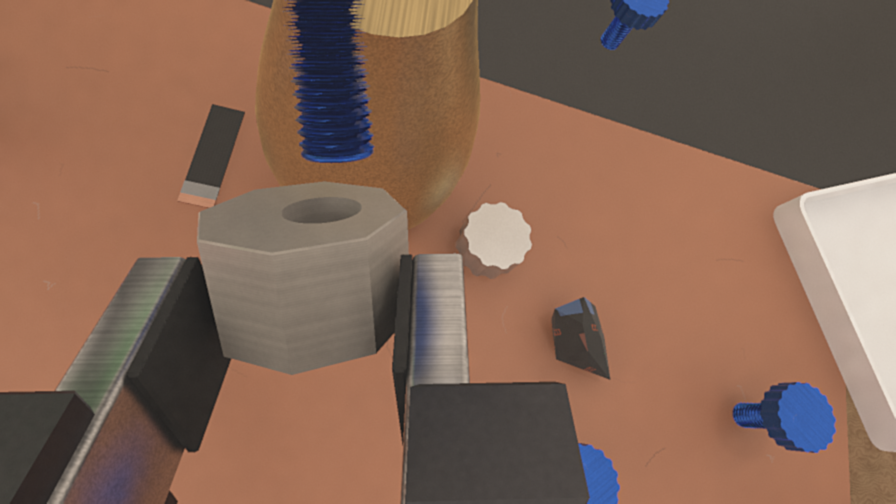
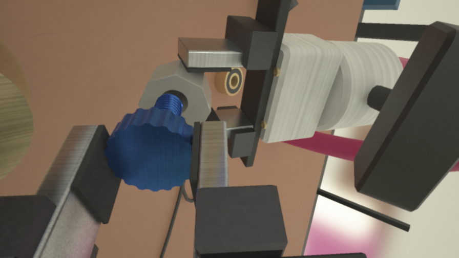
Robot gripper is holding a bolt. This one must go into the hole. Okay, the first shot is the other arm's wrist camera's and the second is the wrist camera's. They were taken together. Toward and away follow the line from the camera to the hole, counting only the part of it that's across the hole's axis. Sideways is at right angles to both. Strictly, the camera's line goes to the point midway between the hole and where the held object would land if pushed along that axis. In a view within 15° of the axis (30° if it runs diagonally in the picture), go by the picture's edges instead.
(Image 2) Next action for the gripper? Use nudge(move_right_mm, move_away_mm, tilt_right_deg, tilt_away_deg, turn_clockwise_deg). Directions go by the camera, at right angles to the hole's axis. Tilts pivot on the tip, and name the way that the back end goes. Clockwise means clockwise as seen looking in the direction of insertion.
nudge(1.6, 3.1, 0, 0, 0)
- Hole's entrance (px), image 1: (322, 209)
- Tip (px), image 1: (338, 154)
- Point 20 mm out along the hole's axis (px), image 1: (307, 85)
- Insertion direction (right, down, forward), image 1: [0.00, 0.91, 0.42]
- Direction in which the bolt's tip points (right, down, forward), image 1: [0.00, 0.91, 0.42]
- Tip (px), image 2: (169, 105)
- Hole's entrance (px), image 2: (174, 102)
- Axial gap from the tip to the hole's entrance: 9.1 mm
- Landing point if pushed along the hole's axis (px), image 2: (172, 95)
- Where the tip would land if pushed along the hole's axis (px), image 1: (343, 207)
